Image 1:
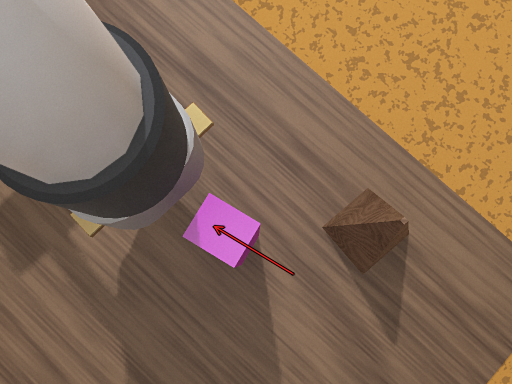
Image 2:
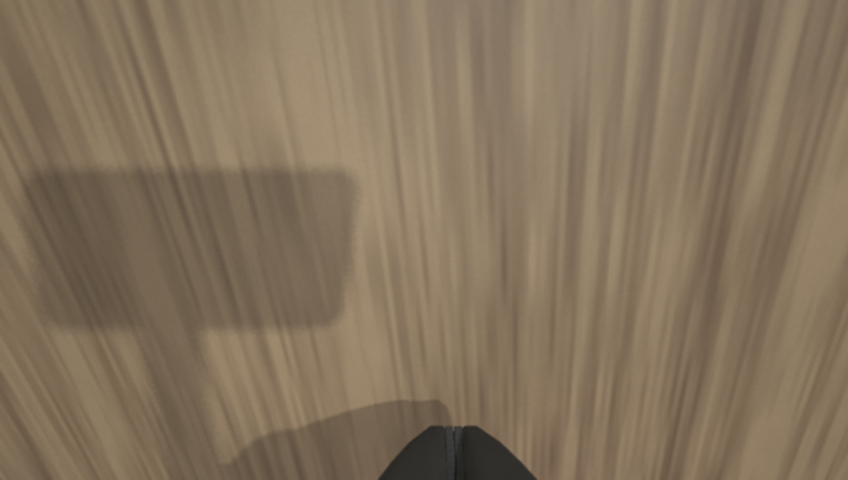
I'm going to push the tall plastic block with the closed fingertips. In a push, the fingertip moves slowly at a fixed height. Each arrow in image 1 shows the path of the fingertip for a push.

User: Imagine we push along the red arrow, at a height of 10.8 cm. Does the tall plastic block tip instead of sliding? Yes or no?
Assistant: Yes

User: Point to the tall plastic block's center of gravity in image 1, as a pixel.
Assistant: (228, 236)
